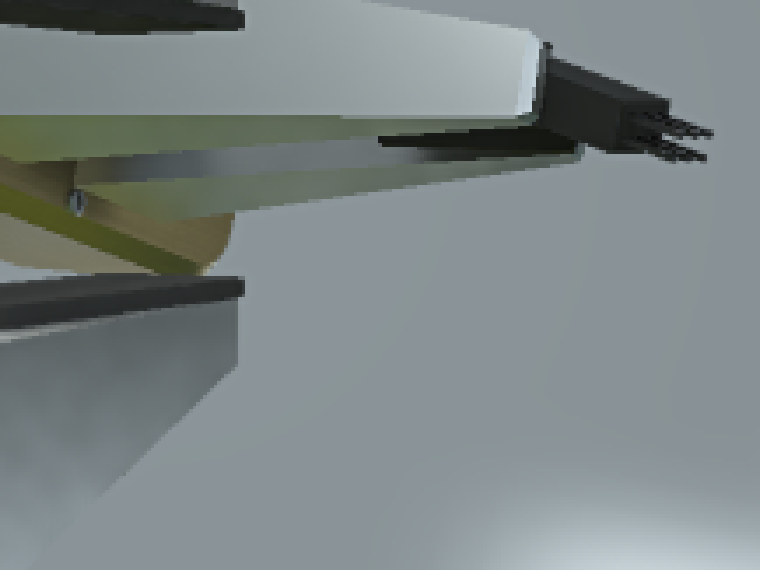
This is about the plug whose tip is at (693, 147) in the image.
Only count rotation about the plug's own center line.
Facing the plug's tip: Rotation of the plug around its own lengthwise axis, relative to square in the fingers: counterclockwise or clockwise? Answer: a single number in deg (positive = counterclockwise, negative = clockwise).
+21
